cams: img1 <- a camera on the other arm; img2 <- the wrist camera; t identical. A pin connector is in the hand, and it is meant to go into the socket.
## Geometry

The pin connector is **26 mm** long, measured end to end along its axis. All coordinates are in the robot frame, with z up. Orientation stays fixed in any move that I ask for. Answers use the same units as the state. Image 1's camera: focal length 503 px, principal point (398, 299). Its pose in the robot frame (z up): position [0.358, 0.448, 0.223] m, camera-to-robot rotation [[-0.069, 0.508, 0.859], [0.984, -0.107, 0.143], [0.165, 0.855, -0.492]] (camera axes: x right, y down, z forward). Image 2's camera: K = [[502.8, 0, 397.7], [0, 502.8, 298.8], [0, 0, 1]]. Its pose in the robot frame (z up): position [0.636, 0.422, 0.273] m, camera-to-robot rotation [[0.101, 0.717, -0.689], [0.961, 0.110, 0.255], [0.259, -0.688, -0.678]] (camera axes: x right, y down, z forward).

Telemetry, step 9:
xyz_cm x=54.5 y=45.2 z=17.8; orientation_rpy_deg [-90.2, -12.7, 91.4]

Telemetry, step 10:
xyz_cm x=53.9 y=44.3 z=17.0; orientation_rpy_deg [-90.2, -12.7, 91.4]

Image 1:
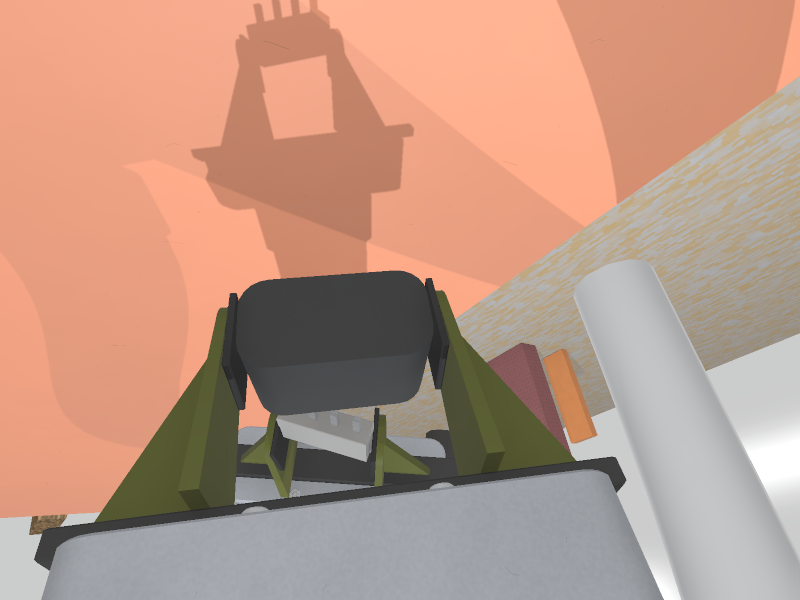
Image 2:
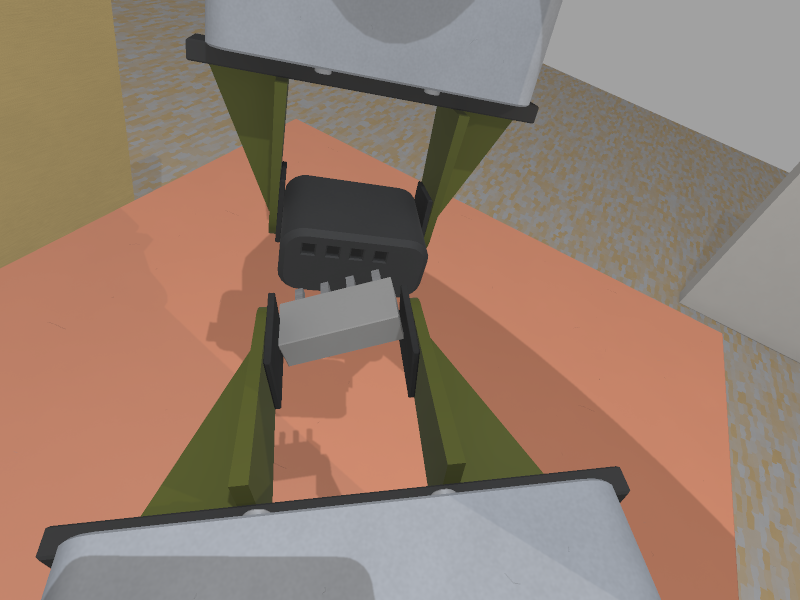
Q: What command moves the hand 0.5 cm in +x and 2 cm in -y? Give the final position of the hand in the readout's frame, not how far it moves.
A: x=54.4 y=42.3 z=17.0

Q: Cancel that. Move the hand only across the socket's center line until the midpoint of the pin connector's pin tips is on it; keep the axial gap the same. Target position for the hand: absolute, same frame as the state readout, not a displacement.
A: x=53.9 y=44.6 z=17.0

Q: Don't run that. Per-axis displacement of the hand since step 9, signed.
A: x=-0.6 y=-0.9 z=-0.8
